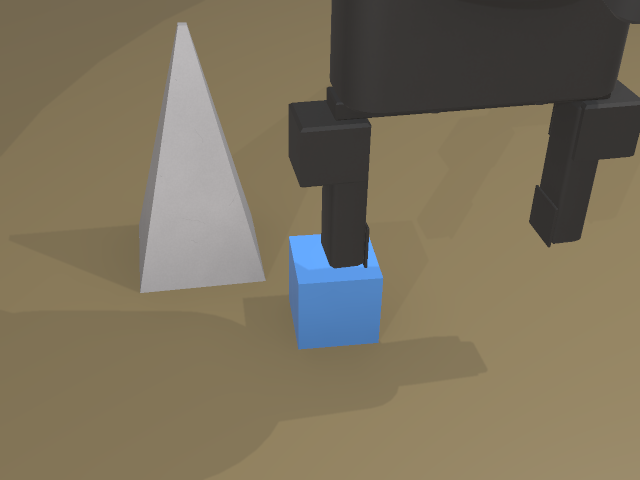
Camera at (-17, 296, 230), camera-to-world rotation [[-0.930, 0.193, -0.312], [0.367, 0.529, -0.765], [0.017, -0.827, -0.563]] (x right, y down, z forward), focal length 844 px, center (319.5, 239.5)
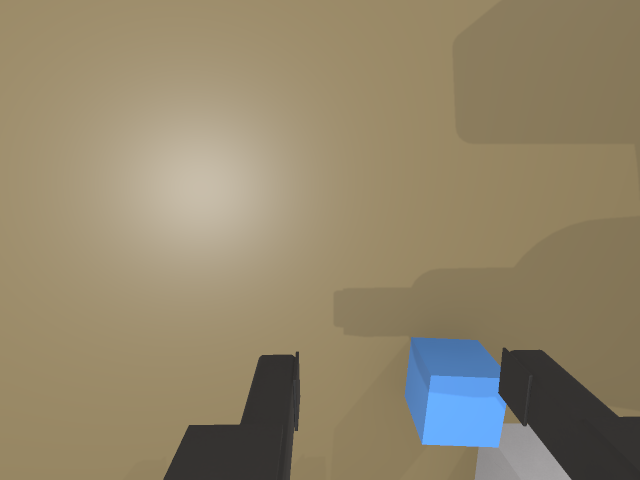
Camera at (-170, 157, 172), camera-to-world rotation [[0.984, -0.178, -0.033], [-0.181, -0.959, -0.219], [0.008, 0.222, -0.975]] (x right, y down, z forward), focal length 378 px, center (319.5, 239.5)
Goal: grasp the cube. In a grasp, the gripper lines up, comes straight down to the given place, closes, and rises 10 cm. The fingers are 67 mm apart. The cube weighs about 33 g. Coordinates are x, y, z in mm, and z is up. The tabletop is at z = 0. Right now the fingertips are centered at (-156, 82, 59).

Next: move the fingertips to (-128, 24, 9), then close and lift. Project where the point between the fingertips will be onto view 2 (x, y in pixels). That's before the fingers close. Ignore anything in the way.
(449, 408)

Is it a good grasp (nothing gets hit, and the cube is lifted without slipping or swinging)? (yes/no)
yes

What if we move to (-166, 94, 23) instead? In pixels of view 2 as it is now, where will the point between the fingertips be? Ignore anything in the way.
(353, 302)

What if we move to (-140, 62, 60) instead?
(455, 417)

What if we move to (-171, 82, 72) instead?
(360, 404)
